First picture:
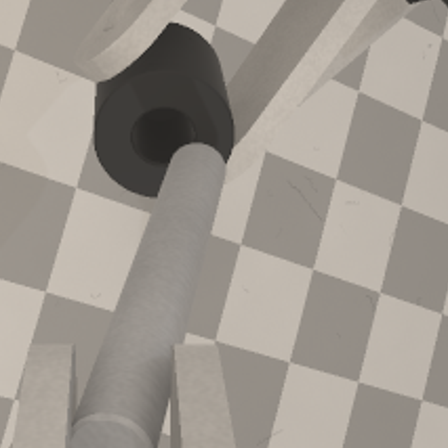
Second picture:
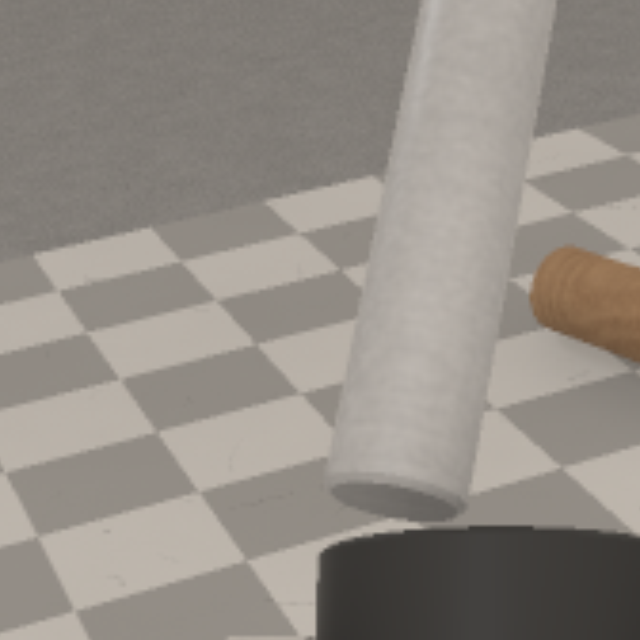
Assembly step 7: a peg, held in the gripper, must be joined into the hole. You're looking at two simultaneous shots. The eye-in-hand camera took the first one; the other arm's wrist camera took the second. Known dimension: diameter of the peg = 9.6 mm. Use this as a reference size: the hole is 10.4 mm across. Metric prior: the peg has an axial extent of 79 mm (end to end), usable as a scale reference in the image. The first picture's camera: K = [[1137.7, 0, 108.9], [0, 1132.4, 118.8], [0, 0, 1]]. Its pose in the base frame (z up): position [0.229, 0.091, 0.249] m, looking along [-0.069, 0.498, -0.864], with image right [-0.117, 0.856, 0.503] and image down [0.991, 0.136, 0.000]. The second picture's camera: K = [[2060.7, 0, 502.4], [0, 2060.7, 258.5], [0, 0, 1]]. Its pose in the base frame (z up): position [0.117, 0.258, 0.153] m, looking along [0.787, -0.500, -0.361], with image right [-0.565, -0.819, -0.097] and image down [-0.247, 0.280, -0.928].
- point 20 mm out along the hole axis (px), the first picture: [168, 190]
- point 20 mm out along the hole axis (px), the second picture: [503, 260]
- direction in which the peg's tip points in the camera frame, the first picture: [0.19, -0.34, 0.92]

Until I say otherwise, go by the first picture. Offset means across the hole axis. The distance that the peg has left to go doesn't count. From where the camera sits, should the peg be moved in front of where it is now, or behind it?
in front

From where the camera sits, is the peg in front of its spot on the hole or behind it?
behind
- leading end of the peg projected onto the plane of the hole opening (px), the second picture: [393, 551]
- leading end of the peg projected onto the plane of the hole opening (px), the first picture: [197, 160]
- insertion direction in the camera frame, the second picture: [0.00, 0.96, -0.28]

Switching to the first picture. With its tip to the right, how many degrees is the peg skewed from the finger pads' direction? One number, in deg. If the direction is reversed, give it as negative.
10
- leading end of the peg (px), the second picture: [393, 502]
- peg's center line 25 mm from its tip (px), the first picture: [178, 232]
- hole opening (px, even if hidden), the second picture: [503, 554]
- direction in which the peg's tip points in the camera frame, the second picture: [-0.16, 0.91, -0.37]

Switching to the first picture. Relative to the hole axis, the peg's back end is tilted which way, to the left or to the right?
left

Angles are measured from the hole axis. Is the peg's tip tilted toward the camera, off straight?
No.

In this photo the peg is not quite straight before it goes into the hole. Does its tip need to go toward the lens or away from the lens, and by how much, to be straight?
Toward the lens, 4°
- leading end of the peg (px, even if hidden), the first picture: [198, 168]
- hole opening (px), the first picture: [163, 136]
